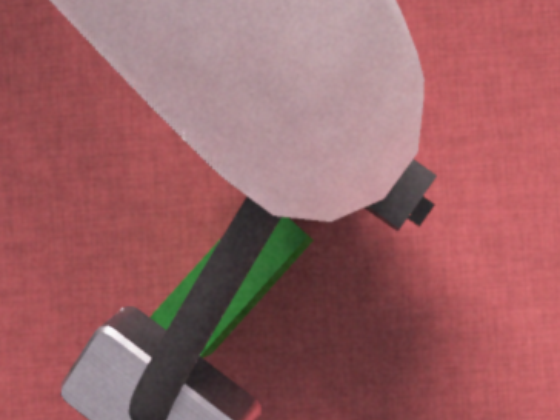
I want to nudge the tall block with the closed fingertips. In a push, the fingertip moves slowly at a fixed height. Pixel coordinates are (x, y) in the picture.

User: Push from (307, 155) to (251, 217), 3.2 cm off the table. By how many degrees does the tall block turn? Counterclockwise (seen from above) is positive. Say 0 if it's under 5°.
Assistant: 6
